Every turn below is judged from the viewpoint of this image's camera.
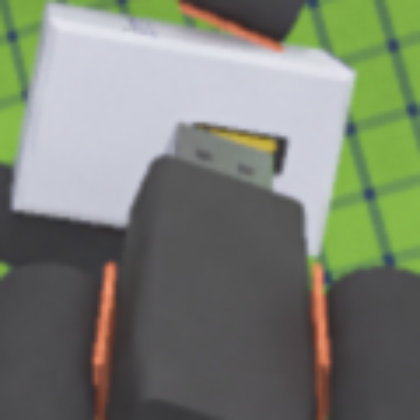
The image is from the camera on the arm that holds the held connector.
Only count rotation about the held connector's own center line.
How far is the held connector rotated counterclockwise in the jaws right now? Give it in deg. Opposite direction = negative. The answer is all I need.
-21.6
